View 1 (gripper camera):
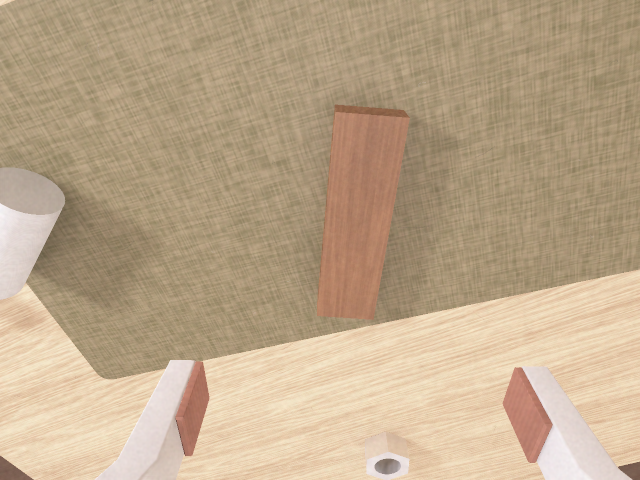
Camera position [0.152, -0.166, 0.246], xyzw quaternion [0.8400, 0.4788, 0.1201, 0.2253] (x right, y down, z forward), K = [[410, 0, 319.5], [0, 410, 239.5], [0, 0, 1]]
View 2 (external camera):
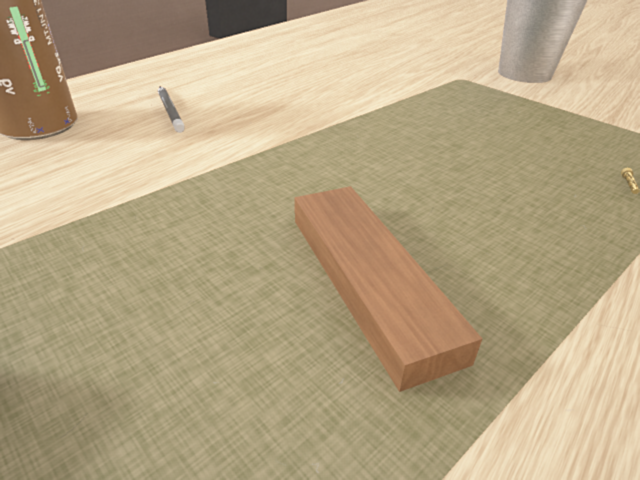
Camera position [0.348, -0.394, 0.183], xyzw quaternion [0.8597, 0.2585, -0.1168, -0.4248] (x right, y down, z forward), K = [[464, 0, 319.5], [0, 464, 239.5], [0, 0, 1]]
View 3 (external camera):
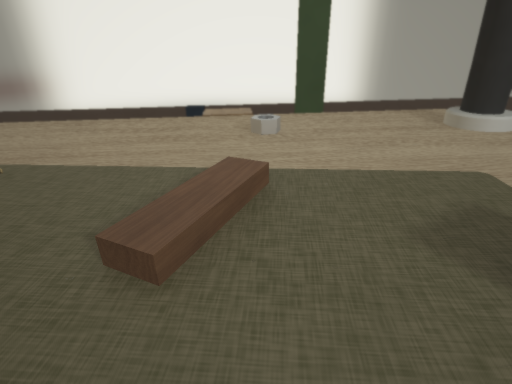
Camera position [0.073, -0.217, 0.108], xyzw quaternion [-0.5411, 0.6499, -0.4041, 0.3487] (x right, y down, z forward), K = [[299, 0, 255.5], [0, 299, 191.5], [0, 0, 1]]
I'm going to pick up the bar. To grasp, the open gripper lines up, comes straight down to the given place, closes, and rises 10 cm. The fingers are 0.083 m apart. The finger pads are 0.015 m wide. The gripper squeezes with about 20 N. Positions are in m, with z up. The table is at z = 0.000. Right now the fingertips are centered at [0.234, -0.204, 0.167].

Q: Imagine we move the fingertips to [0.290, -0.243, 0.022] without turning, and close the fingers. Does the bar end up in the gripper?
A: No.

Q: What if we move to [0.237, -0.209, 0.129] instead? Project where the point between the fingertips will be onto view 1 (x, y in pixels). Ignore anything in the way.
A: [340, 307]

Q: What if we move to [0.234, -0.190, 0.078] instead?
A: [372, 216]
